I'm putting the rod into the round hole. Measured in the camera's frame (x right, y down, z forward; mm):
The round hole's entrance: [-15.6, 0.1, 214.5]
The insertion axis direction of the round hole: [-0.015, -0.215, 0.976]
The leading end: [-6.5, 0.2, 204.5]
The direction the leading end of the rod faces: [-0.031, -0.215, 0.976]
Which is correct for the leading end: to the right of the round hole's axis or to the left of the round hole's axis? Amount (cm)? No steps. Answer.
right, 0.89 cm
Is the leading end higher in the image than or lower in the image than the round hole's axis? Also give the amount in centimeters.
higher, 0.20 cm
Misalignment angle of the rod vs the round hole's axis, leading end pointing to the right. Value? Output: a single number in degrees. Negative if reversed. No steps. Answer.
-1
